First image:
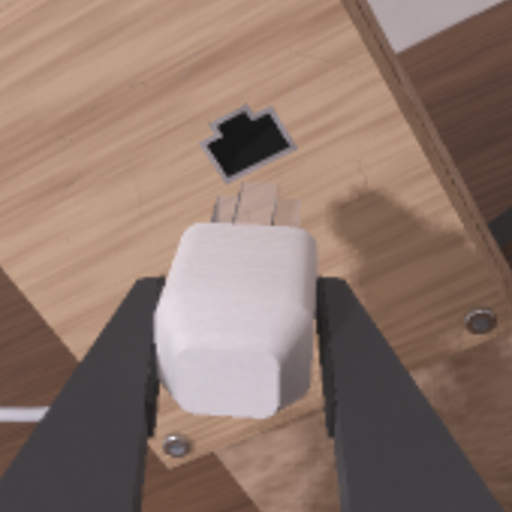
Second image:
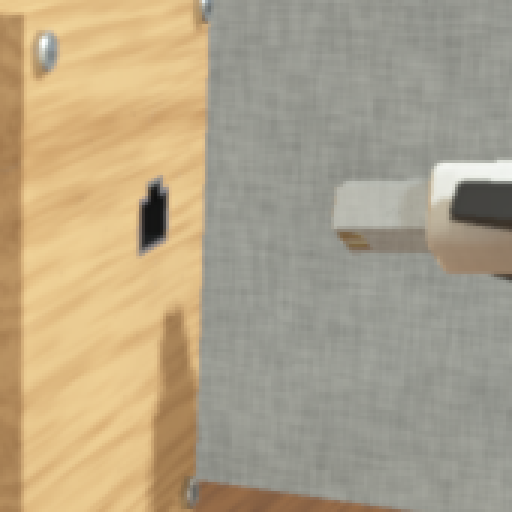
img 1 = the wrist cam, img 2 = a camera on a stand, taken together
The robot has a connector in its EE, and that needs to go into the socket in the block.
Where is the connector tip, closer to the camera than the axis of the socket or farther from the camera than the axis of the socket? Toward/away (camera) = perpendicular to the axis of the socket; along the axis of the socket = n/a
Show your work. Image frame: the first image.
The first image: tip at (259,217), socket at (248,145)
The second image: tip at (342,220), socket at (153,220)
Let g be the gap along the axis, d the offset away from the first image's camera, and s the offset to the right in the first image
s ≈ 2.6 mm
In the first image it looks 9.8 mm out along the axis: 0.44 g + 0.9 d - 0.02 s = 9.8
In the second image it looks 29.2 mm out along the axis: 0.94 g - 0.12 d + 0.31 s = 29.2
Solving: g = 29.7 mm, d = -3.6 mm
Final answer: closer
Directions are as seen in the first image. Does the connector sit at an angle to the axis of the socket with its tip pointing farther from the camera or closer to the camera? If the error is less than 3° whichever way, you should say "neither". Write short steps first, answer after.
If it were straight, the connector would be seen about 30° from end-on
It's seen about 26° from end-on
Its rear end leans 30 - 26 = 4° closer to the camera, so its tip points farther from the camera
Final answer: farther
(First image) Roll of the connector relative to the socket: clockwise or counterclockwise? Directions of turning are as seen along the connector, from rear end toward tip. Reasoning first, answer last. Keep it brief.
Across its tip, its midline runs from (218,215) to (301,219)
Matched to the socket, that would run from (223,234) to (295,200)
So it's rolled about 31° clockwise
Final answer: clockwise
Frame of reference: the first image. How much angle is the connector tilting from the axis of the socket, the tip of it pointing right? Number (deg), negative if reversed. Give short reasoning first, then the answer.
Tip at (259,217)
30 mm back along its center line: (236,335)
If it were straight, that would be at (251,352)
The difference has a component of 16.0 px left
At about 8.95 px/mm, that's 16.0 / 8.95 = 1.8 mm
Its rear end leans asin(1.8 / 30) = 3° that way, so its tip points right
Final answer: 3
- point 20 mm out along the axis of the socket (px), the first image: (242,204)
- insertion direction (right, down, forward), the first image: [0.05, -0.50, 0.87]
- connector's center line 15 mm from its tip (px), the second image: (439,219)
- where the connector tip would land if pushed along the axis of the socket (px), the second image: (161,206)
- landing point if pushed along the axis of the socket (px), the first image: (264,127)
